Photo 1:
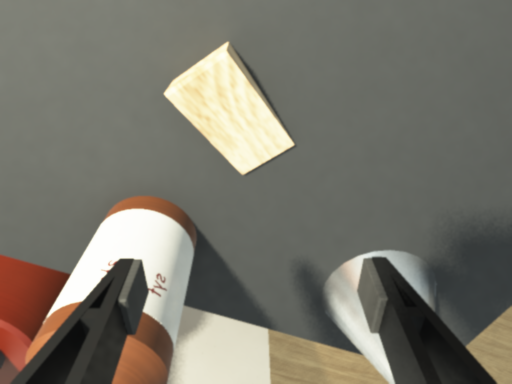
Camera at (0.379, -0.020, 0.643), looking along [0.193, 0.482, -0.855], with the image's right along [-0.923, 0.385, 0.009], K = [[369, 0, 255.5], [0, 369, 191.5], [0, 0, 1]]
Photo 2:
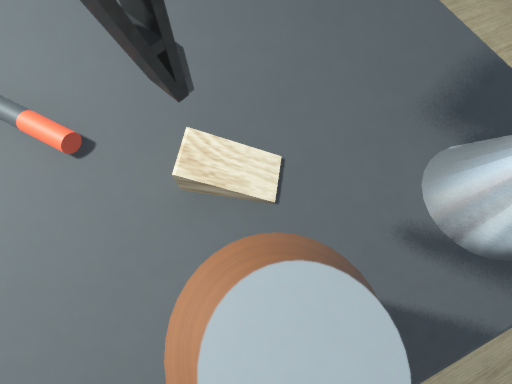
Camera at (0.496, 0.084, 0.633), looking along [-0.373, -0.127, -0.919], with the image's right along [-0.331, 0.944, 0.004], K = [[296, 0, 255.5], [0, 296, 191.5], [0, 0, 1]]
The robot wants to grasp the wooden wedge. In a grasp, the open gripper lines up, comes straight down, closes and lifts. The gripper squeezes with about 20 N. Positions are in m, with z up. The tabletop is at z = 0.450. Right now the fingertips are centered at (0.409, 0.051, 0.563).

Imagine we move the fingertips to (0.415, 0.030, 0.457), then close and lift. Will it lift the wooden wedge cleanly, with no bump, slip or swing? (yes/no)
yes

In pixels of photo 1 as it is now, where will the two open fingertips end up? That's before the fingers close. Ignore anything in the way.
(165, 104) and (288, 104)

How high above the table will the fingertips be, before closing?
0.007 m

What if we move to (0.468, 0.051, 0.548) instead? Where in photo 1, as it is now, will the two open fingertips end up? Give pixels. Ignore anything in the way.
(14, 293) and (190, 292)
